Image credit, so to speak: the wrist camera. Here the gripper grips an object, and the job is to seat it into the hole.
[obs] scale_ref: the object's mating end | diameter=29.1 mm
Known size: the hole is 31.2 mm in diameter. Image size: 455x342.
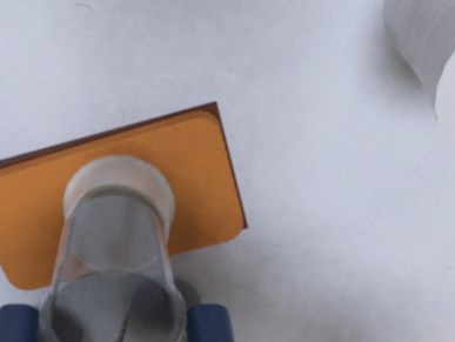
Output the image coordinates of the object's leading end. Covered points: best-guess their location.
(112,239)
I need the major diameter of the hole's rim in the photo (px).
96 px
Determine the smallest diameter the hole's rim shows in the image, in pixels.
82 px
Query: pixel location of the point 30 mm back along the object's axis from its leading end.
(112,310)
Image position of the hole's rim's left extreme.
(68,226)
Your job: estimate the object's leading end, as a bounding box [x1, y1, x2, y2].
[61, 195, 163, 278]
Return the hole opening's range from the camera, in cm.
22.3 cm
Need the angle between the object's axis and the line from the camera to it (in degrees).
37°
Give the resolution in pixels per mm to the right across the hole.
3.1
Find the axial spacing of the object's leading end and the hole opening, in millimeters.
23.9 mm
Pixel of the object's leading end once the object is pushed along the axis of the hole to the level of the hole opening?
(117,197)
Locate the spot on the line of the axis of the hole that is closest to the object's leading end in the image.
(111,274)
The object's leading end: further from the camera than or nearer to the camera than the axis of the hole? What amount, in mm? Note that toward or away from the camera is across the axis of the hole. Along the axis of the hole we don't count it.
Nearer, 12.4 mm
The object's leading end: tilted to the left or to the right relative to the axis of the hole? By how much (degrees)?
Left, 4°
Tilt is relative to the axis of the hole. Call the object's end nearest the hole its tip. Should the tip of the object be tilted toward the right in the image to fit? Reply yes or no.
yes
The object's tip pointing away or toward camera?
toward
